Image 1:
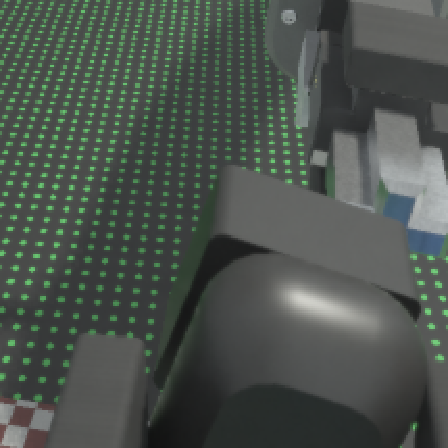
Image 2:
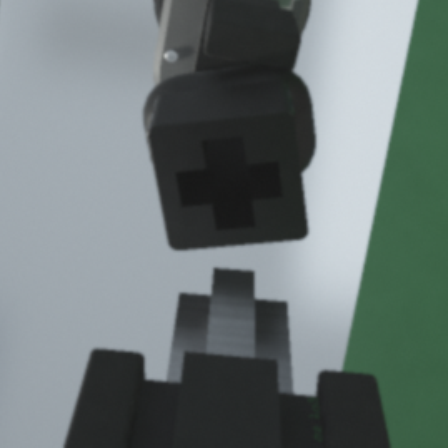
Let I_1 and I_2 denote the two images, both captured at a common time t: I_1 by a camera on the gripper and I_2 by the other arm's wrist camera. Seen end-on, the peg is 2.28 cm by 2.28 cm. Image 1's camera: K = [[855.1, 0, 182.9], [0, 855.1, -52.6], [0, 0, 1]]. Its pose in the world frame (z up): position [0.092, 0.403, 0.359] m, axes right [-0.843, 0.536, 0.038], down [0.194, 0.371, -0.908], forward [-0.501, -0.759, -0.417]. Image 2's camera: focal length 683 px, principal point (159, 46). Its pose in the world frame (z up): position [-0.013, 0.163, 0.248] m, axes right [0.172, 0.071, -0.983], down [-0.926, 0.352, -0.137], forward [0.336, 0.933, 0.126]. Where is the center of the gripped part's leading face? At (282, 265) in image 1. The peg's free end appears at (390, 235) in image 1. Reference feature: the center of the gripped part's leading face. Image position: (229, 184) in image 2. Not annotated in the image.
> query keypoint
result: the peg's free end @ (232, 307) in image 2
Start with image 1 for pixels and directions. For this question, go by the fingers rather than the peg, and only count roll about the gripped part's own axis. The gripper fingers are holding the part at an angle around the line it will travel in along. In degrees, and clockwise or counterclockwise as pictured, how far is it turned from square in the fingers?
19 degrees, clockwise

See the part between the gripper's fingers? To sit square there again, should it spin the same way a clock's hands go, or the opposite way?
It should spin the opposite way to a clock's hands, by 19°.

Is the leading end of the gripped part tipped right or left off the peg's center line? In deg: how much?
2° left

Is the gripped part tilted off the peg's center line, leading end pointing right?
no

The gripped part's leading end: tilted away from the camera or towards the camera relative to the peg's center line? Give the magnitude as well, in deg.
1° away

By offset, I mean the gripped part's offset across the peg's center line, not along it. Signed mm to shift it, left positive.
-19.4 mm

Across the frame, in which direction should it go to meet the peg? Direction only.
right

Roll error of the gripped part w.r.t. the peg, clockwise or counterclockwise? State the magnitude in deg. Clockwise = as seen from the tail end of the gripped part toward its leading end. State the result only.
10° clockwise

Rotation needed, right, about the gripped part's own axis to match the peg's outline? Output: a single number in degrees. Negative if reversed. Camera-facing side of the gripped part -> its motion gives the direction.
-10

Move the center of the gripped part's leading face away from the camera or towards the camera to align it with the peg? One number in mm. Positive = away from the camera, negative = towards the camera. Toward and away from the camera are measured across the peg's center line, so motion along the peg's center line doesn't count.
6.2

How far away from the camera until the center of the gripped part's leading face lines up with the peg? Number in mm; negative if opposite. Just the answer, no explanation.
6.2
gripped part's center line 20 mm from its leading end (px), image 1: (281, 356)
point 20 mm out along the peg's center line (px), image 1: (399, 316)
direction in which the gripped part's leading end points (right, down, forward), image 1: [0.12, -0.34, 0.93]
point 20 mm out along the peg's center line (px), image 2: (234, 249)
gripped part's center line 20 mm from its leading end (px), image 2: (229, 144)
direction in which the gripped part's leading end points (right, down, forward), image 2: [-0.09, 0.33, -0.94]
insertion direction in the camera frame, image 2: [-0.13, 0.35, -0.93]
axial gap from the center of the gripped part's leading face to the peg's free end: 16.1 mm
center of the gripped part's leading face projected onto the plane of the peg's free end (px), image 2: (226, 227)
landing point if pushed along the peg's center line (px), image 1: (286, 205)
